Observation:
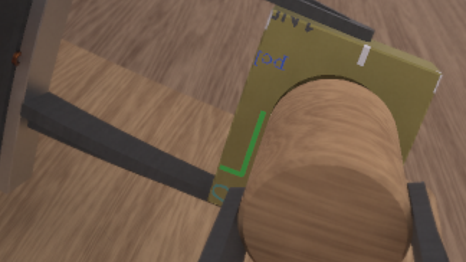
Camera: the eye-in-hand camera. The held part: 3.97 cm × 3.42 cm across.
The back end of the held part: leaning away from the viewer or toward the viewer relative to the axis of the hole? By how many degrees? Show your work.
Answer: If it were straight, the held part would be seen about 19° from end-on
It's seen about 27° from end-on
Its back end leans 27 - 19 = 8° away from the viewer, so its leading end points toward the viewer
Answer: 8° away
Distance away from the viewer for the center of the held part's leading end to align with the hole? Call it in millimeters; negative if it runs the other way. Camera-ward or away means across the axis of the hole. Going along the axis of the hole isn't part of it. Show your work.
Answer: Leading end at [332, 138], hole at [329, 135]
Gap along the axis ≈ 10.7 mm
Pushed straight in, it lands at [331, 126]
Its miss has a component of 8.8 px toward the viewer
Scale that way ≈ 3.38 px/mm
Offset = 8.8 / 3.38 = 2.6 mm
Answer: 2.6
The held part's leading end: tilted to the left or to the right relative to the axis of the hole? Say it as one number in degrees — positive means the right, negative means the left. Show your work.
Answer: Leading end at [332, 138]
30 mm back along its center line: [327, 202]
If it were straight, that would be at [333, 186]
The difference has a component of 7.2 px to the left
At about 4.8 px/mm, that's 7.2 / 4.8 = 1.5 mm
Its back end leans asin(1.5 / 30) = 3° that way, so its leading end points to the right
Answer: 3
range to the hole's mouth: 15.0 cm
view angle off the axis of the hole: 19°
